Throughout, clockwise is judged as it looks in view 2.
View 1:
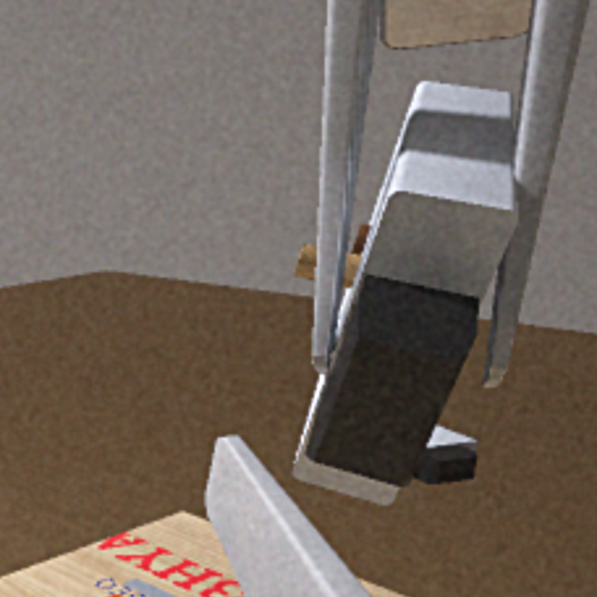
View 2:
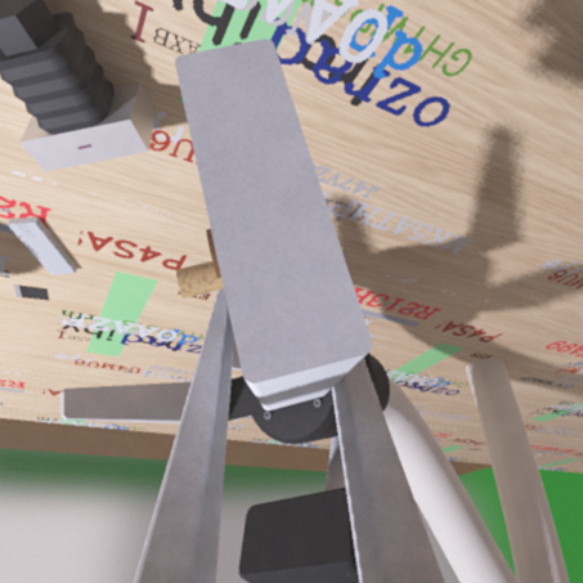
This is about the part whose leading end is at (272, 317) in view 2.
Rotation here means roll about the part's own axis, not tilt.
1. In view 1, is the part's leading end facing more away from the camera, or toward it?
toward
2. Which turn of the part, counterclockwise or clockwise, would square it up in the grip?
clockwise
